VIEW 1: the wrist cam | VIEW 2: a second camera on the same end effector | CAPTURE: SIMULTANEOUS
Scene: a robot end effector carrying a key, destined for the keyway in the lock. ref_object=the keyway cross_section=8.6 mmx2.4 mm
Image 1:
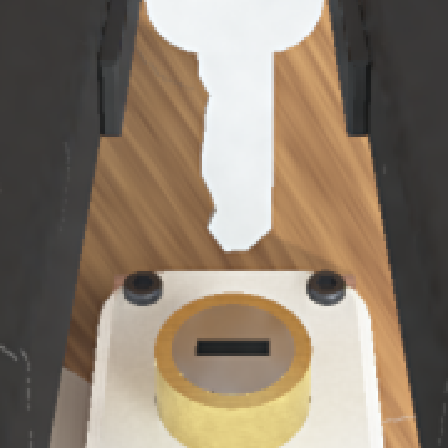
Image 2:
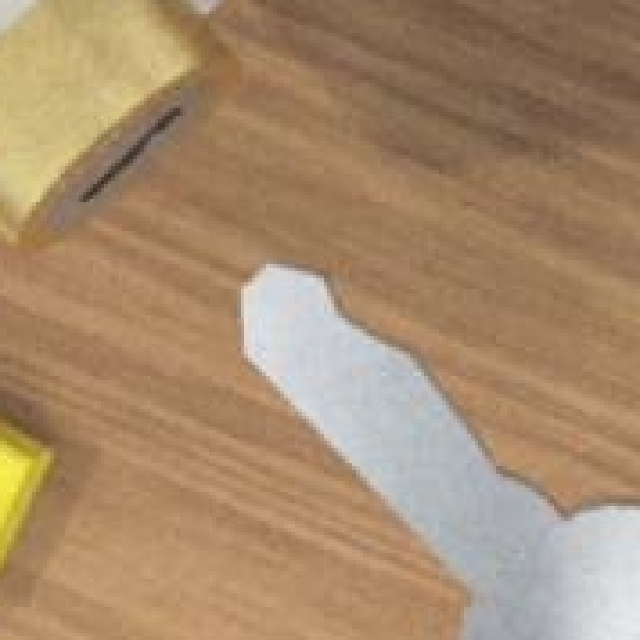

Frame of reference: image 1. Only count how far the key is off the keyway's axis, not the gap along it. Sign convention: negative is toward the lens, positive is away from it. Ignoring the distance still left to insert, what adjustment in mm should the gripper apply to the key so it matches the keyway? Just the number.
-7

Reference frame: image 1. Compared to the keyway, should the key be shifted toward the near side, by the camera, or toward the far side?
Toward the near side, 7 mm.

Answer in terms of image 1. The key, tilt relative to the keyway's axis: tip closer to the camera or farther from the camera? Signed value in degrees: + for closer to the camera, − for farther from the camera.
10
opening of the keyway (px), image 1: (233, 348)
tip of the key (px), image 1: (235, 245)
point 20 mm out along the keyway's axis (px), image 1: (232, 216)
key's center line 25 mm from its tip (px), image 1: (234, 51)
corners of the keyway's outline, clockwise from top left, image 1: (196, 340), (270, 340), (270, 355), (195, 355)
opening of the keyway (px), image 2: (129, 155)
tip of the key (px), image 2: (259, 273)
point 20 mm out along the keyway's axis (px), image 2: (341, 400)
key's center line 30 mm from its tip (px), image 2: (565, 599)
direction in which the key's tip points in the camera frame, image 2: [-0.66, -0.70, -0.26]
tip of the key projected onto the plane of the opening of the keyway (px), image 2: (160, 158)
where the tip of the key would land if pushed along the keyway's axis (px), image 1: (235, 307)

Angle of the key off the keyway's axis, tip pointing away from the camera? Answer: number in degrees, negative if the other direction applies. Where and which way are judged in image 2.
-9

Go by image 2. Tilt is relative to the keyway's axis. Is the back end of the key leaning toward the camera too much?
No
